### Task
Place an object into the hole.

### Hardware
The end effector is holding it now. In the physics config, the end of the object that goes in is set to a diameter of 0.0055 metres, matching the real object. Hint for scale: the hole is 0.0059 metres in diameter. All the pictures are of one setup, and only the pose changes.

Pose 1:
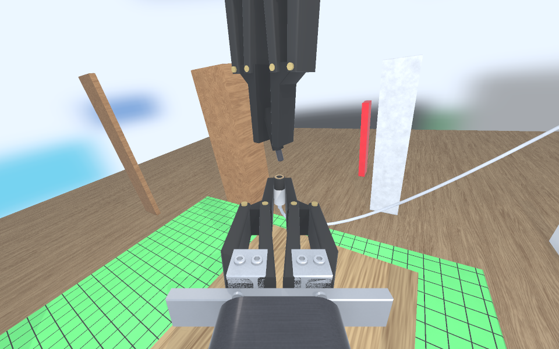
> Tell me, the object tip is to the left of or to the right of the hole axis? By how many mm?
1.8 mm right

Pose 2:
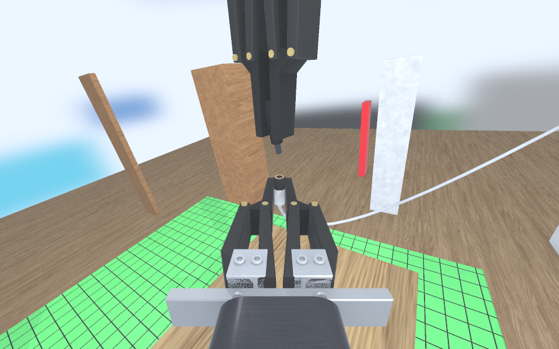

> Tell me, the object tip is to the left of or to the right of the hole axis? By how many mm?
0.1 mm right
